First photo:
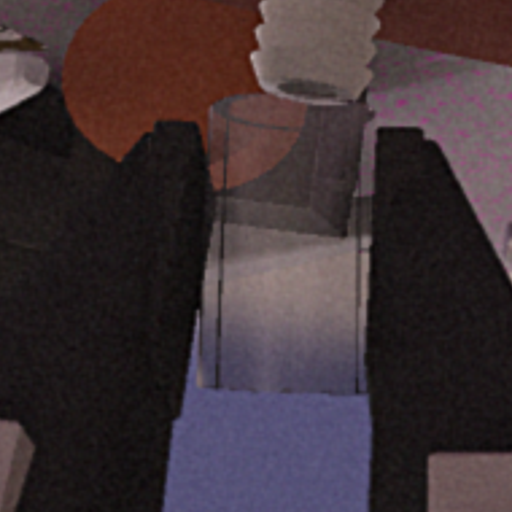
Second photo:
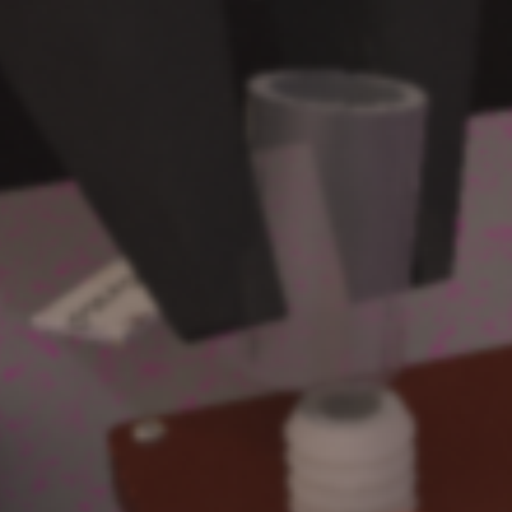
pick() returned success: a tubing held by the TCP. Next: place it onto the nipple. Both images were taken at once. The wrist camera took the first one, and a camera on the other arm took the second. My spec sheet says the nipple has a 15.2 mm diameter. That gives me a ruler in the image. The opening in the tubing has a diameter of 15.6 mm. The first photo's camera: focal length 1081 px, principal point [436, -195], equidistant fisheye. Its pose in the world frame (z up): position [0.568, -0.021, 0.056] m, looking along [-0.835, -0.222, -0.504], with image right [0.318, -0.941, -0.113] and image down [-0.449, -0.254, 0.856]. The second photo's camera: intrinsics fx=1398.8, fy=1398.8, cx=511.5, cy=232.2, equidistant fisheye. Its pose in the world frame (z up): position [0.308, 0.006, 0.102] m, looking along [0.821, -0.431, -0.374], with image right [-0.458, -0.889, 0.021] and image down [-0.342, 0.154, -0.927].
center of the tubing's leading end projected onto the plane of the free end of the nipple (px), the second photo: [319, 391]

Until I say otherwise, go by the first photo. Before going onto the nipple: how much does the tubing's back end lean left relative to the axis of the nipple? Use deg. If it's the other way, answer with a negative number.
-7
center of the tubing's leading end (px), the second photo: [317, 361]
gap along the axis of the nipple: 4.0 mm

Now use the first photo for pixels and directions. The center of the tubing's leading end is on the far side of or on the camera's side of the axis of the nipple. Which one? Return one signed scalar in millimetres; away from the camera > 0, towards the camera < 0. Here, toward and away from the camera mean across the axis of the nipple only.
-5.0

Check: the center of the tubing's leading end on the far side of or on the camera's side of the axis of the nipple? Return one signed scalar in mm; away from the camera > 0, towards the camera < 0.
-5.0
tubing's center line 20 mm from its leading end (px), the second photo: [329, 197]
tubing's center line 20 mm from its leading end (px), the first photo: [289, 283]
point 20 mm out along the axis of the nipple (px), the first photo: [282, 252]
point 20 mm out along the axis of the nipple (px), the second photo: [344, 246]
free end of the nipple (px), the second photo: [349, 405]
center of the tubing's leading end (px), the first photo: [294, 112]
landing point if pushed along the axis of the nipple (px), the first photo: [299, 80]
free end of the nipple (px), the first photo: [307, 92]
